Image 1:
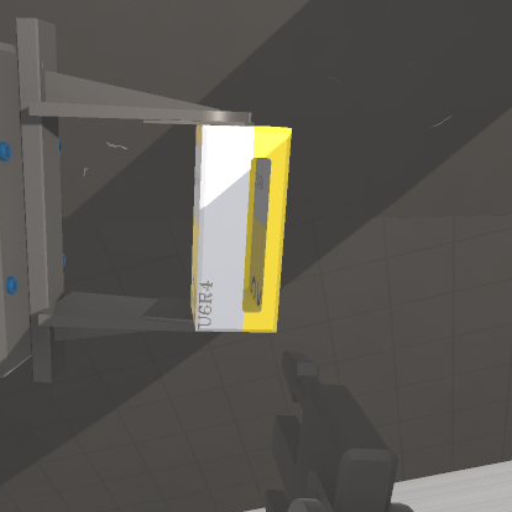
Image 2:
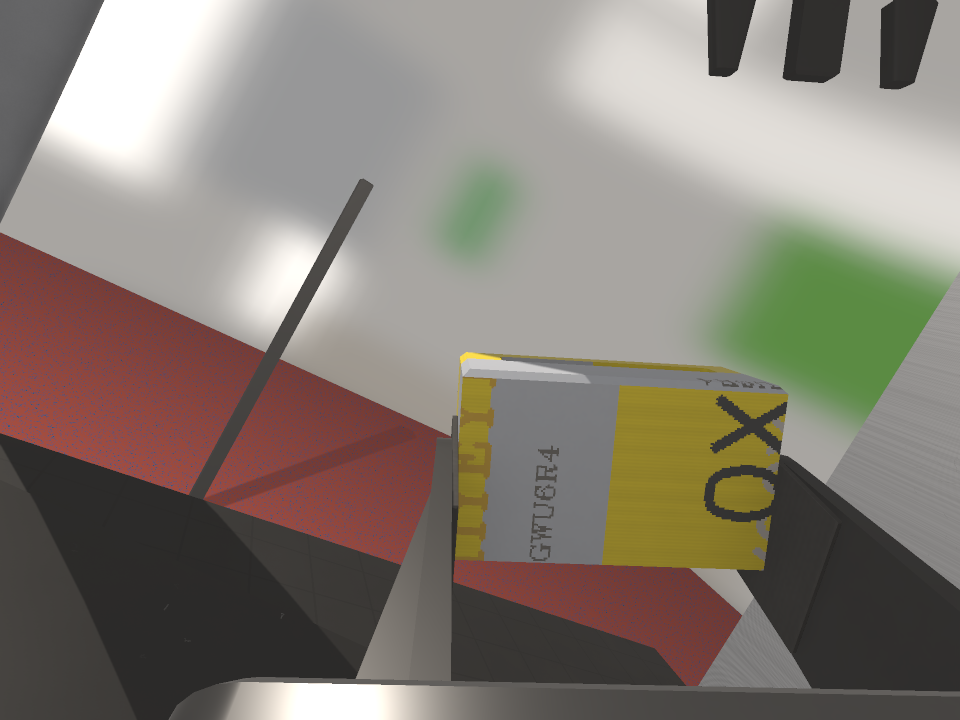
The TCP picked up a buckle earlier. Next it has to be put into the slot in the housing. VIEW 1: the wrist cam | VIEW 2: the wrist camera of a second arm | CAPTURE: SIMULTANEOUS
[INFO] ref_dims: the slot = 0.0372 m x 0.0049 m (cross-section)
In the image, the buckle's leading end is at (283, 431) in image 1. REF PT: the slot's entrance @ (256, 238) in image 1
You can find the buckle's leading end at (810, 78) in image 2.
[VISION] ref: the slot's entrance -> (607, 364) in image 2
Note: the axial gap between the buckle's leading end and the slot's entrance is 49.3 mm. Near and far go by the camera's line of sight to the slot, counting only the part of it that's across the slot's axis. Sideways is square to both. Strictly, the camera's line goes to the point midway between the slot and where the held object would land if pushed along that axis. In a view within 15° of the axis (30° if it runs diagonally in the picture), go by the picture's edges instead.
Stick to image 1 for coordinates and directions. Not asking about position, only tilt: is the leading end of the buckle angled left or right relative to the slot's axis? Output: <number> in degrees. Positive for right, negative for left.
0
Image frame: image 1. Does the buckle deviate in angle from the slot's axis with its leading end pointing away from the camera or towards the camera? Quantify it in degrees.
0°
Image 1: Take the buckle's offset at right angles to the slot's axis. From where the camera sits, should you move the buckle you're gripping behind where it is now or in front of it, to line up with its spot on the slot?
In front
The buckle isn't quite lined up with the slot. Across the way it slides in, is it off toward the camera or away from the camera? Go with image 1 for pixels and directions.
away
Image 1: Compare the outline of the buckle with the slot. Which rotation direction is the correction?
Counterclockwise
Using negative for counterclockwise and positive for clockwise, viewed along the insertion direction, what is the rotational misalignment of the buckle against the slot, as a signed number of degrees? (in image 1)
+3°
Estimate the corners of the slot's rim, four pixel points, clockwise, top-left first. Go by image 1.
(250, 157), (271, 158), (261, 312), (242, 312)
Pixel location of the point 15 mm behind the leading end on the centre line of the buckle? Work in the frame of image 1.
(297, 467)
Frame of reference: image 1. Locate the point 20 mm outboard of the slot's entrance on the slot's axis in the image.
(268, 252)
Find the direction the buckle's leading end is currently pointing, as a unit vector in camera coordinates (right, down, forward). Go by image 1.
[-0.03, -0.35, 0.94]
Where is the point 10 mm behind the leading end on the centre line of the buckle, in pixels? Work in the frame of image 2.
(819, 13)
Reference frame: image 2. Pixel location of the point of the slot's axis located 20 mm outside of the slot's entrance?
(619, 246)
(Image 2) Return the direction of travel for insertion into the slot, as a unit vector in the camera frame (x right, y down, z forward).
[-0.06, 0.99, 0.14]
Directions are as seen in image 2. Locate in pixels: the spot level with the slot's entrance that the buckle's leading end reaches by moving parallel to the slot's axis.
(770, 373)
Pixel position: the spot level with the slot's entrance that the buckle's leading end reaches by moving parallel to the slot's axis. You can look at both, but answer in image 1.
(252, 353)
